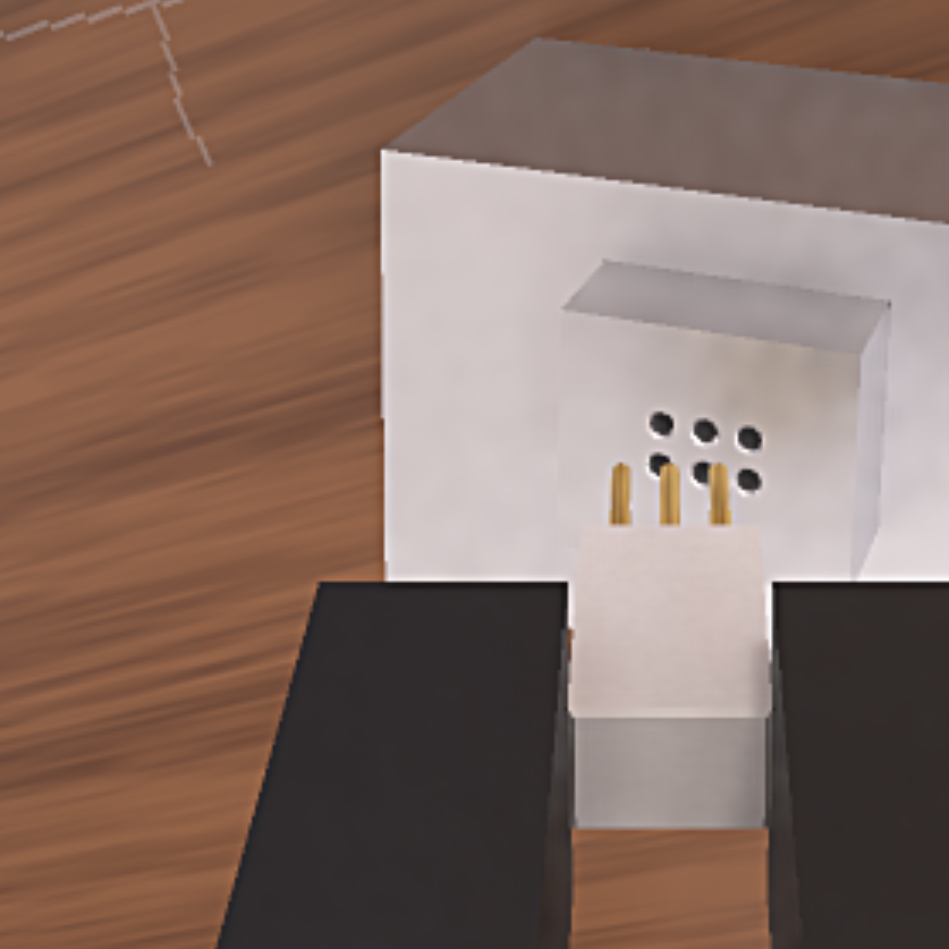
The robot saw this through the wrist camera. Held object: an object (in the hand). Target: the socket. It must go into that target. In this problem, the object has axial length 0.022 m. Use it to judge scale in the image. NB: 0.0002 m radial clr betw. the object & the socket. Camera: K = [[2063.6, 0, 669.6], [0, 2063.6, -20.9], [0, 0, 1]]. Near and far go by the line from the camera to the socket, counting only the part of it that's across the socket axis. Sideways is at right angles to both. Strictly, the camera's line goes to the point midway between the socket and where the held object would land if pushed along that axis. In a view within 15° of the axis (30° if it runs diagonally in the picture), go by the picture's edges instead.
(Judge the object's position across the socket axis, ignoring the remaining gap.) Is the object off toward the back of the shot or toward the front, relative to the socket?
Toward the front
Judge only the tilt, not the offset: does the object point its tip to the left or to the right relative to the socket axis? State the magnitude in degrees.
left, 17 deg
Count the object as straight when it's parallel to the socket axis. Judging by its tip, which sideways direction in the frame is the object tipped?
Left
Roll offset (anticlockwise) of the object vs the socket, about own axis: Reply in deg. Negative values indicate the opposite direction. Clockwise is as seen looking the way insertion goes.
1
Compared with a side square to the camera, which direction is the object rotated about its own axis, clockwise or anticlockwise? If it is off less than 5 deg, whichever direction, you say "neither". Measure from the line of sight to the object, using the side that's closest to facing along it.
neither
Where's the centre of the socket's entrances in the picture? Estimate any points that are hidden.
(703, 453)
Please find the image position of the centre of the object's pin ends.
(670, 493)
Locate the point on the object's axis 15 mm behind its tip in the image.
(670, 669)
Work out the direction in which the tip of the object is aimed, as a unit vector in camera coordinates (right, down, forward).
[0.00, -0.30, 0.95]
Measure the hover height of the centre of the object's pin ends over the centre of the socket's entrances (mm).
6 mm
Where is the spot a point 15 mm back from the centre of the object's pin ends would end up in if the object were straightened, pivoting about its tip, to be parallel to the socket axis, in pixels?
(572, 644)
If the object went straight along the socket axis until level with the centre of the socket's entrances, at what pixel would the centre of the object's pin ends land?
(703, 441)
